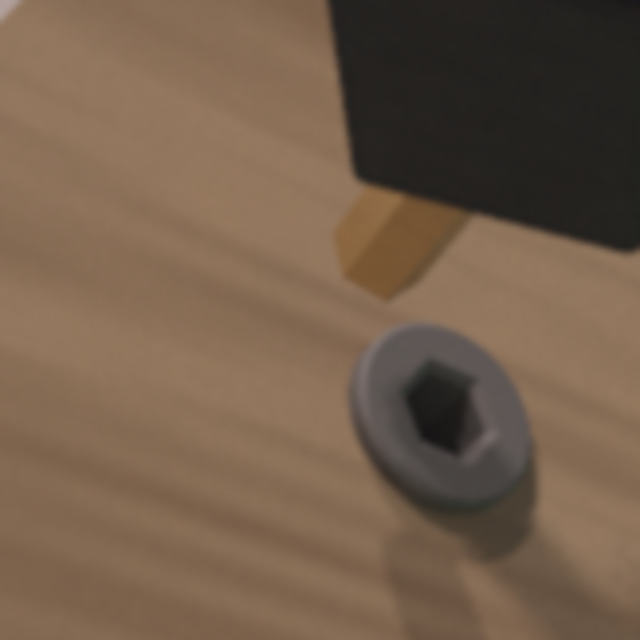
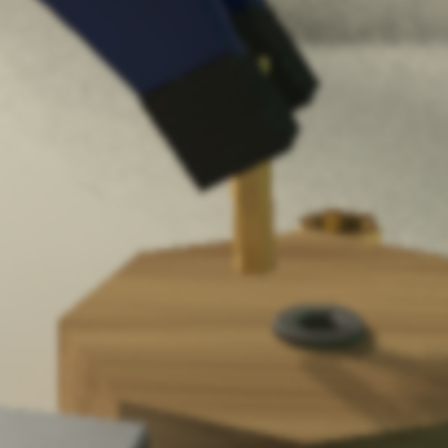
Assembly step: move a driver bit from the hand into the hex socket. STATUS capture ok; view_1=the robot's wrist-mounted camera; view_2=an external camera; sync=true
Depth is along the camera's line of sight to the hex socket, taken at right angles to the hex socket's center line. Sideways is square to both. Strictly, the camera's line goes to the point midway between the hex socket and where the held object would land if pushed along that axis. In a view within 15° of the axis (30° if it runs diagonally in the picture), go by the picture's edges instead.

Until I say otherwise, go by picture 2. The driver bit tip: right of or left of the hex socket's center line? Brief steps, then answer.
Tip at (255, 269), hex socket at (319, 320)
Gap along the axis ≈ 6.2 mm
Pushed straight in, it lands at (254, 307)
Its miss has a component of 65.8 px left
Scale that way ≈ 6.73 px/mm
Offset = 65.8 / 6.73 = 9.8 mm
Answer: left
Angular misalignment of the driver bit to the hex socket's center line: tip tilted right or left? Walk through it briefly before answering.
Tip at (255, 269)
10 mm back along its center line: (252, 207)
If it were straight, that would be at (257, 207)
The difference has a component of 4.6 px left
At about 6.79 px/mm, that's 4.6 / 6.79 = 0.7 mm
Its tail end leans asin(0.7 / 10) = 4° that way, so its tip points right
Answer: right
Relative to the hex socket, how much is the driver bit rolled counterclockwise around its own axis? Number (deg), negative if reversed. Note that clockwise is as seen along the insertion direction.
-11
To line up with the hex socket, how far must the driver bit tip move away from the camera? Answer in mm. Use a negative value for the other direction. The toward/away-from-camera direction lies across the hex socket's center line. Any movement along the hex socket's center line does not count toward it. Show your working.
Picture 2: tip at (255, 269), hex socket at (319, 320)
Picture 1: tip at (373, 261), hex socket at (450, 411)
Let g be the gap along the axis, d the offset away from picture 2's camera, and s the offset to the right in picture 2
s ≈ -9.8 mm
In picture 2 it looks 7.2 mm out along the axis: 0.91 g + 0.42 d + 0.01 s = 7.2
In picture 1 it looks -10.2 mm across the axis (down is positive): -0.57 d + 0.82 s = -10.2
Solving: g = 6.3 mm, d = 3.8 mm
Answer: -3.8
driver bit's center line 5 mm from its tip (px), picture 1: (406, 218)
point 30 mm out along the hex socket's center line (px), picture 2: (327, 130)
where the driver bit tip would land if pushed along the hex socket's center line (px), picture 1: (328, 308)
